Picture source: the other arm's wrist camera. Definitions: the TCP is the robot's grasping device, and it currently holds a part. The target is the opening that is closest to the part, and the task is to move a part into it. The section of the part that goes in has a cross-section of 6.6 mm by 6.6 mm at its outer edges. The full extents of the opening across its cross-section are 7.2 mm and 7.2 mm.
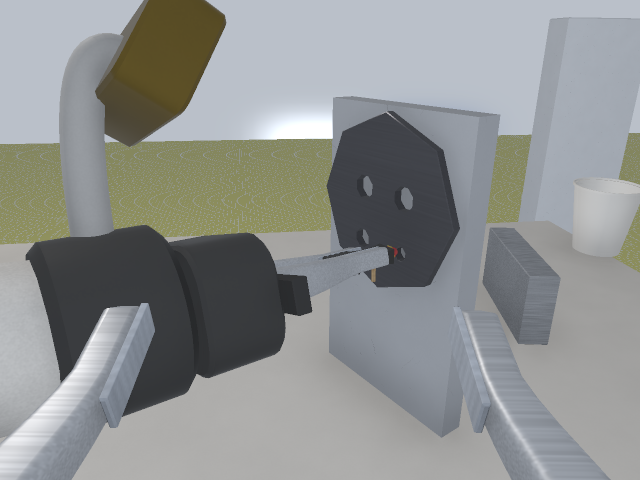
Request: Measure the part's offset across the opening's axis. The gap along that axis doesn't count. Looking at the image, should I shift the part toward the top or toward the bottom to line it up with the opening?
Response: Shift it toward the bottom of the image.
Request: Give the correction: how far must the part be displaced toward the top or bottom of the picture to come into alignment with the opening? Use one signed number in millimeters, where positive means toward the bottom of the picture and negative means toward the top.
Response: +2.0 mm
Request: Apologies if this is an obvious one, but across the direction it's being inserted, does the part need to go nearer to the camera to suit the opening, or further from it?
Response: further
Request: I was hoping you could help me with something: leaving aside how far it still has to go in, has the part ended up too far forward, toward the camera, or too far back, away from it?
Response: forward
